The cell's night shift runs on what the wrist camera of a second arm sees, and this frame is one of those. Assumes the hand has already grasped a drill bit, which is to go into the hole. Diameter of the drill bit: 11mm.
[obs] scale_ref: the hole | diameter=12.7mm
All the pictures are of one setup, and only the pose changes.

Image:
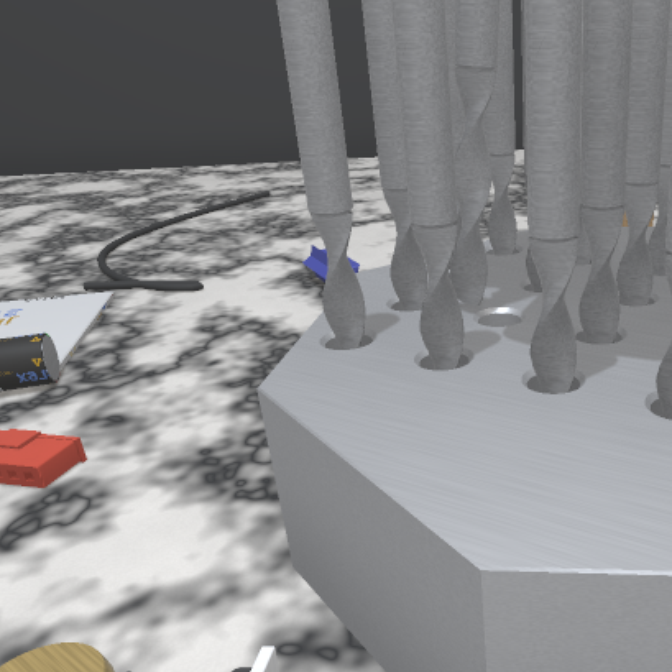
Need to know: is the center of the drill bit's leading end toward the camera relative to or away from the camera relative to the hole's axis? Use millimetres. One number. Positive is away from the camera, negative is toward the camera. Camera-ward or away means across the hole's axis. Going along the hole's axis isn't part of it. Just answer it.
+7.2
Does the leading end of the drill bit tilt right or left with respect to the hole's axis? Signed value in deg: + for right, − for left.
-5
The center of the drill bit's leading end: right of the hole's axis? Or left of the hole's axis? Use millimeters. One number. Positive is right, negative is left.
-9.0
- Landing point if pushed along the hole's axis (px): [468, 309]
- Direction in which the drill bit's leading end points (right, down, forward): [-0.06, 0.90, 0.43]

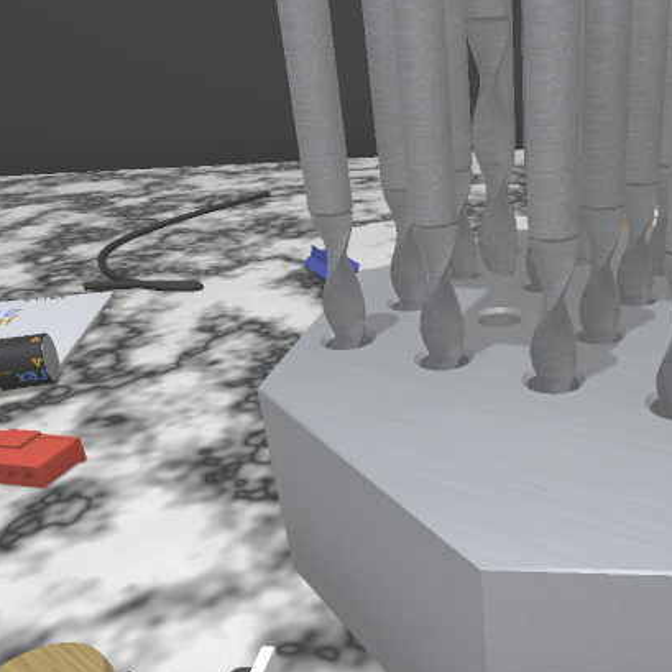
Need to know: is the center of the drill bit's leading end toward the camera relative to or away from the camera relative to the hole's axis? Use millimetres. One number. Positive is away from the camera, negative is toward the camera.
-0.1
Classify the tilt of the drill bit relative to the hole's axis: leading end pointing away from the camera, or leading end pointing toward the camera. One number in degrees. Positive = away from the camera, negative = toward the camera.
+1
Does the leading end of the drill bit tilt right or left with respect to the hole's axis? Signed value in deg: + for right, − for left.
+1
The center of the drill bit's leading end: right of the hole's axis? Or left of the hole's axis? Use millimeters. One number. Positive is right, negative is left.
+0.3
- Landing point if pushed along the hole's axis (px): [500, 316]
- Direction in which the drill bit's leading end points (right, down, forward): [0.03, 0.89, 0.45]
